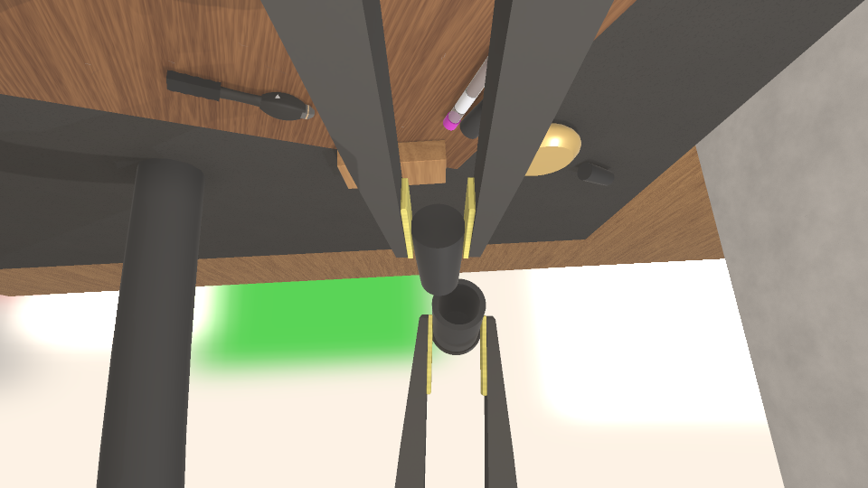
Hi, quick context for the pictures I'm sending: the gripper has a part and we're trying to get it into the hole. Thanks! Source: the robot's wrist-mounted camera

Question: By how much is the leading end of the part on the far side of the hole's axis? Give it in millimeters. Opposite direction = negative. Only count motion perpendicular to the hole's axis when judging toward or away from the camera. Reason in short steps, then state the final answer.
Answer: Tip at (439, 278), hole at (458, 303)
Gap along the axis ≈ 9.2 mm
Pushed straight in, it lands at (439, 286)
Its miss has a component of 15.8 px to the far side
Scale that way ≈ 2.13 px/mm
Offset = 15.8 / 2.13 = 7.4 mm
=> +7.4

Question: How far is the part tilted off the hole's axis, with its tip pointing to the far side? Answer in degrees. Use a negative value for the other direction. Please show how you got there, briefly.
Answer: If it were straight, the part would be seen about 22° from end-on
It's seen about 29° from end-on
Its back end leans 29 - 22 = 7° to the far side, so its tip points to the near side
=> -7

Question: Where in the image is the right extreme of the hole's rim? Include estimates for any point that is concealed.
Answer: (480, 305)

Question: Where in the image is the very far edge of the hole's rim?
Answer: (459, 283)

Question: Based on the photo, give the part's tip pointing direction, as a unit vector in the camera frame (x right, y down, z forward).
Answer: [0.03, 0.54, 0.84]

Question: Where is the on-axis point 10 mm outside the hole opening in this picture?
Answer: (459, 295)

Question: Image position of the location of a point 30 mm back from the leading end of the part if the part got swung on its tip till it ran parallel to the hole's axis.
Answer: (439, 247)
